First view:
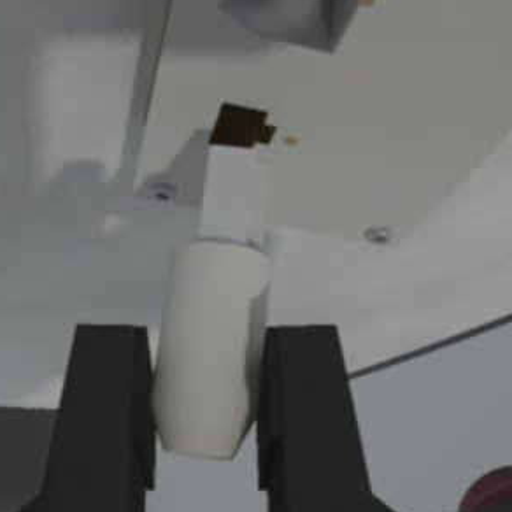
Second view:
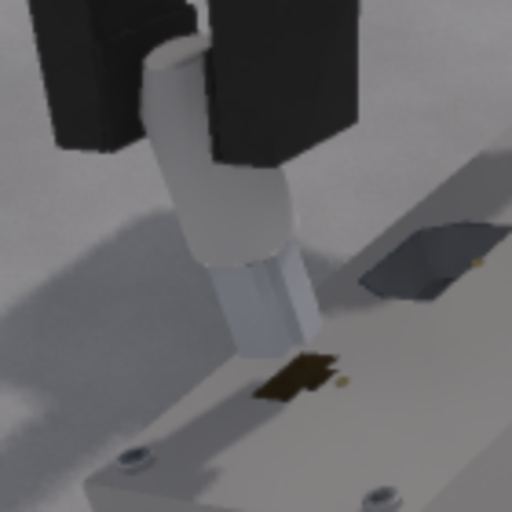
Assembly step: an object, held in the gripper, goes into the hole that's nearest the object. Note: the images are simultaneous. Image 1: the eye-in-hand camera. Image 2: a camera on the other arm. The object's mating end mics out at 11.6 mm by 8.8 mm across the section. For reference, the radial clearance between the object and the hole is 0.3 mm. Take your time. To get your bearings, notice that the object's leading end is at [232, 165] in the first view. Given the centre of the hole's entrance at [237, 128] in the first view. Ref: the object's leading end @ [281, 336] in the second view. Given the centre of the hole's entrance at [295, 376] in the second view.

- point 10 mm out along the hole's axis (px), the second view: [274, 313]
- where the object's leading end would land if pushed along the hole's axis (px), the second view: [294, 377]
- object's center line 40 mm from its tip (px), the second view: [187, 72]

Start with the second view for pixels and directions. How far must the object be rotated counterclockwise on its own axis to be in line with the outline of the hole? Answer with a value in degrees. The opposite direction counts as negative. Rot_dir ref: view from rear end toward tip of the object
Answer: -10

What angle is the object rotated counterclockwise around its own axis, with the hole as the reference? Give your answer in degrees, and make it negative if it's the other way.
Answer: 10

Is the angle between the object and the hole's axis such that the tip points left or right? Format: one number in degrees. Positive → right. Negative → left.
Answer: 1
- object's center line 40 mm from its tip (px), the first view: [200, 434]
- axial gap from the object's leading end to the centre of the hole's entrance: 7 mm
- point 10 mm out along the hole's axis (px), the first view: [230, 184]

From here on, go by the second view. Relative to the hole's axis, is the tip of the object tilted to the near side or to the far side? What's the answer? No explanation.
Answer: far side

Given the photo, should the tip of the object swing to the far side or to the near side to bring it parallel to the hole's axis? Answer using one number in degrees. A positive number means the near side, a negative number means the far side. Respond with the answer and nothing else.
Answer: 3
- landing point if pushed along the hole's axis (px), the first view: [237, 128]
